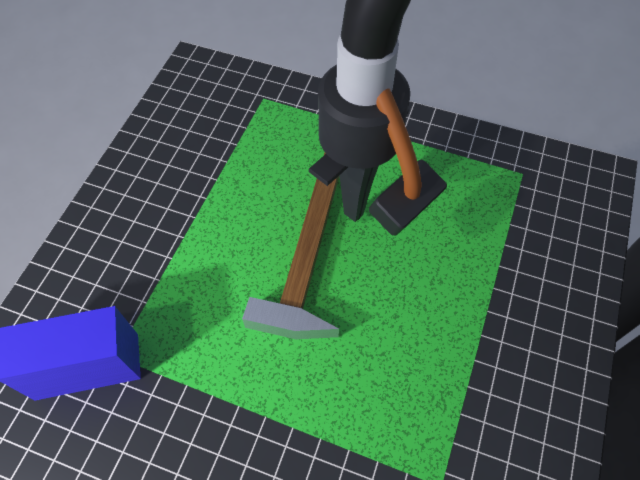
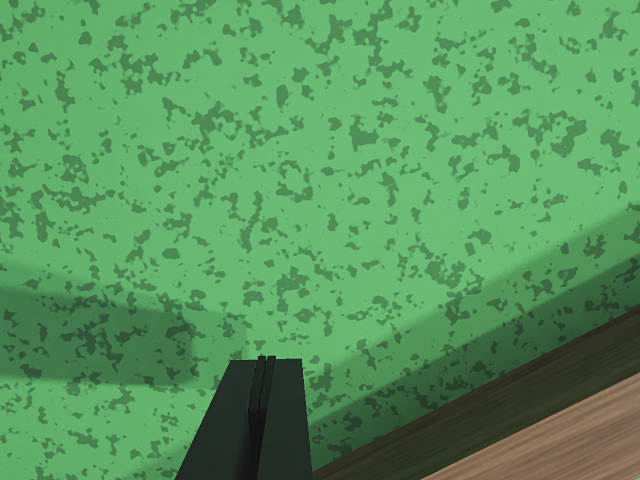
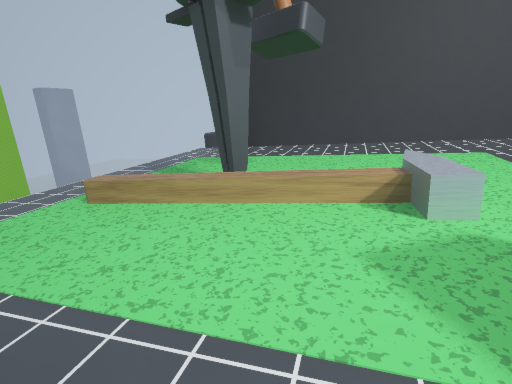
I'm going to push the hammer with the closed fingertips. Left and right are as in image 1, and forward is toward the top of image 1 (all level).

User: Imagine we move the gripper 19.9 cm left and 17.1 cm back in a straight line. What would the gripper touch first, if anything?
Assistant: The hammer
